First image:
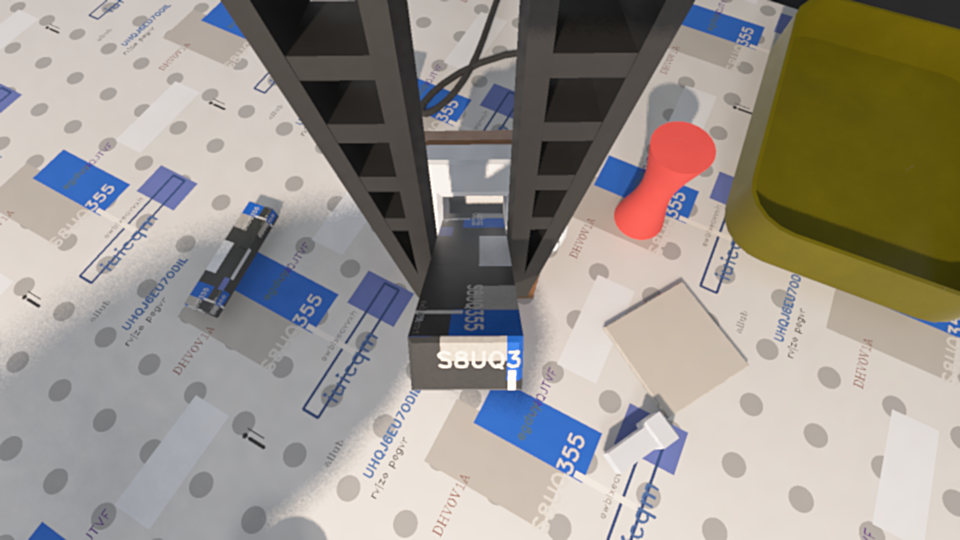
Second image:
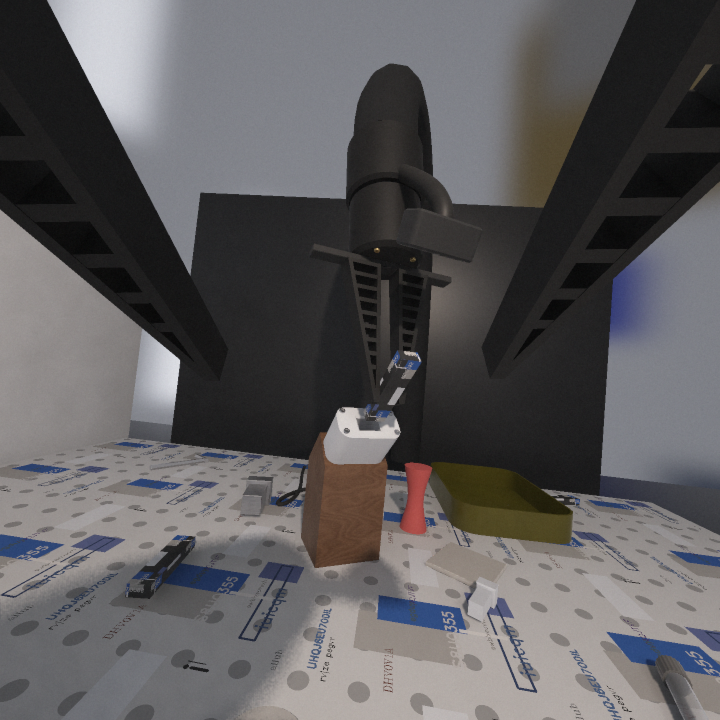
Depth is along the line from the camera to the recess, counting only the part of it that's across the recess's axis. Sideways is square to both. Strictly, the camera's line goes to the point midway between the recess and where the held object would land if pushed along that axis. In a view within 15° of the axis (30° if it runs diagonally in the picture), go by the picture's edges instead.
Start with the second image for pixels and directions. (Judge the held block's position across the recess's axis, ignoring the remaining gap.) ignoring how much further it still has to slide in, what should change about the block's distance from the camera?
make it farther
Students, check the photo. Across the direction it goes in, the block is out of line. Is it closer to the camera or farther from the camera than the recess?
Closer
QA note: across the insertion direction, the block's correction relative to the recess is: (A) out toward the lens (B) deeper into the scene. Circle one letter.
B
